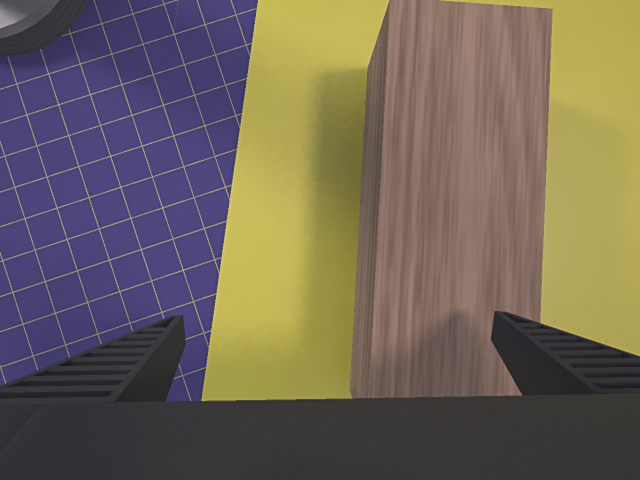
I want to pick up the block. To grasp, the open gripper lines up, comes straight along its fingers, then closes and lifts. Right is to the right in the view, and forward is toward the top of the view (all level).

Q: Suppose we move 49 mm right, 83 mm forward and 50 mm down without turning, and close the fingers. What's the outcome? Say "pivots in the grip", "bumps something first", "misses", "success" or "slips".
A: success

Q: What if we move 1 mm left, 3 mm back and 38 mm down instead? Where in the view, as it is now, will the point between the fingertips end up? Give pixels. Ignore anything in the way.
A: (330, 321)

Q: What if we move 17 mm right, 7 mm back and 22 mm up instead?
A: (403, 361)
